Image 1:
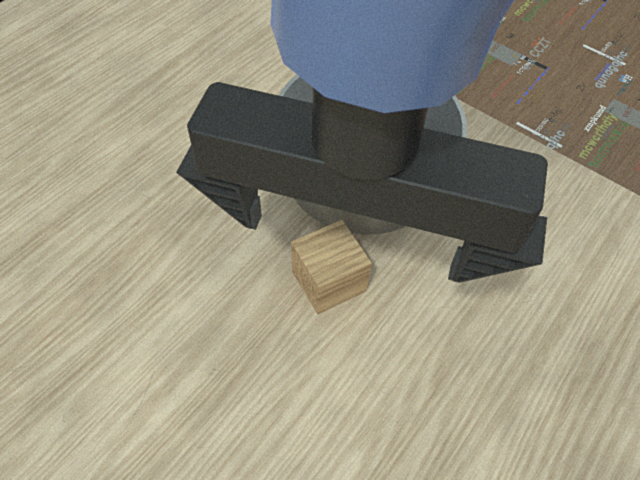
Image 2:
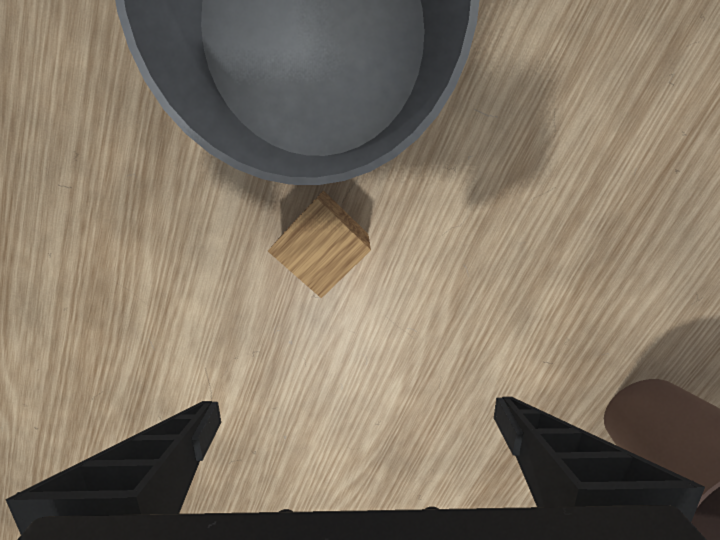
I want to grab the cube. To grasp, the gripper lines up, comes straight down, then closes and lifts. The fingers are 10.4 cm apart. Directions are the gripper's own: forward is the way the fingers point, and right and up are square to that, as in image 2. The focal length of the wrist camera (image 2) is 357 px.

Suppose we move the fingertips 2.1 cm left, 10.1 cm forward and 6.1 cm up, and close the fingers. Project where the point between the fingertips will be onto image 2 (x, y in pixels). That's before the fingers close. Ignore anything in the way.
(319, 207)

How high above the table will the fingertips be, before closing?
1.7 cm

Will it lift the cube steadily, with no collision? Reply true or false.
false

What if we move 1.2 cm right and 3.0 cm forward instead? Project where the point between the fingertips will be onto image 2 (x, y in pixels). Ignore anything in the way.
(382, 363)

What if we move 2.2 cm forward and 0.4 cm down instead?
(357, 382)

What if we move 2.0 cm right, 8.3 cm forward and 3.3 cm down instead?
(389, 361)

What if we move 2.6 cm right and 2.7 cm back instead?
(441, 468)

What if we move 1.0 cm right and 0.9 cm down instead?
(382, 428)

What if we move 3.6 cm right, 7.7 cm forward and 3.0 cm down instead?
(416, 361)

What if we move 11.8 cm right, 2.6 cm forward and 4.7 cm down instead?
(597, 448)

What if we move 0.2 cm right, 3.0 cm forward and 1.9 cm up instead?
(362, 327)
